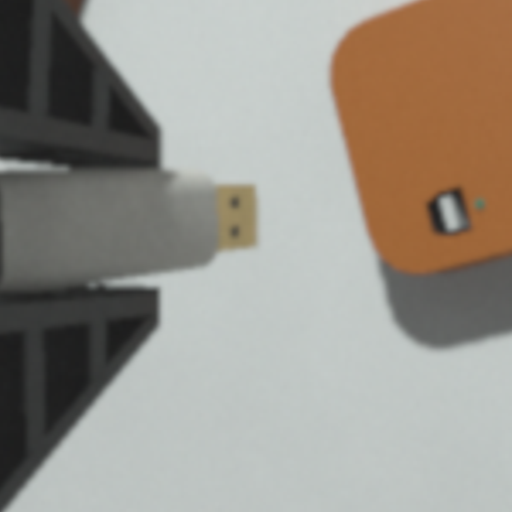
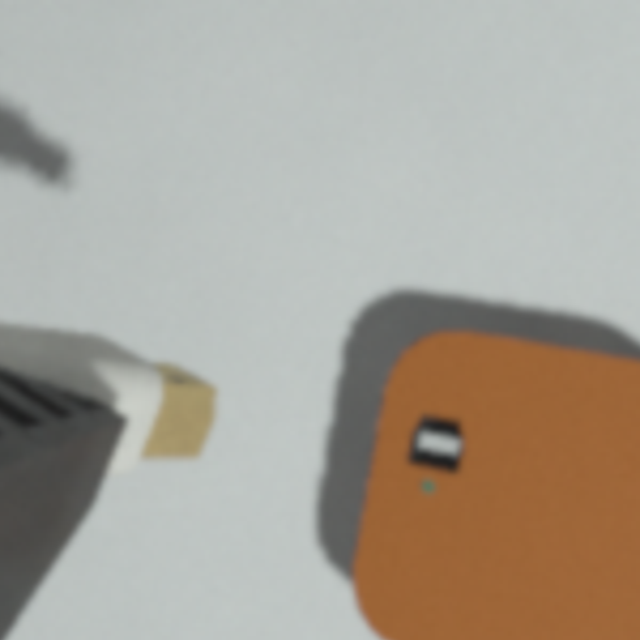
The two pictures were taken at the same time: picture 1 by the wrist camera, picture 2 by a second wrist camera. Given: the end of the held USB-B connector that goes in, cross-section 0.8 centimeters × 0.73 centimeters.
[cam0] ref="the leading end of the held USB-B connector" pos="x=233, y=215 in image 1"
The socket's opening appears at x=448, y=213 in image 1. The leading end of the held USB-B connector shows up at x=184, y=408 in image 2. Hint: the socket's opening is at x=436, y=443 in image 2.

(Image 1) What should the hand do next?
Swing the held USB-B connector's tail end 2 degrees up in the image, pivoting on its leading end. Roll it 16 degrees counterclockwise, as seen from its tail end. Shift the held USB-B connector 1.4 mm up in the image and 3.1 mm towards the camera. Then push it straight in.
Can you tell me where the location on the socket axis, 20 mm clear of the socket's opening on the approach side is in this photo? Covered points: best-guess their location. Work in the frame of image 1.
x=409, y=211
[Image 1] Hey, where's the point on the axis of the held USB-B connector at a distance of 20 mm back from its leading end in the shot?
x=139, y=221
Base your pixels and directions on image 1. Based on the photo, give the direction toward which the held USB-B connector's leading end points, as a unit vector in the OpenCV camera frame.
[0.46, -0.07, 0.89]
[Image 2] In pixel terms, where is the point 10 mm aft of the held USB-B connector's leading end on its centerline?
x=122, y=405
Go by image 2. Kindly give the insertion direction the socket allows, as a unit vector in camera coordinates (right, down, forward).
[0.50, 0.00, 0.87]
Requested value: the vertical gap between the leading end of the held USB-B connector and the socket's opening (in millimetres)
72.3
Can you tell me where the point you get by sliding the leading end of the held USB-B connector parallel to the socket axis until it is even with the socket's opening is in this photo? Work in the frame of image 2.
x=438, y=421
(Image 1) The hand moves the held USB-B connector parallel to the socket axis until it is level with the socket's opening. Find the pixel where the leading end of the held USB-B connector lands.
x=432, y=220
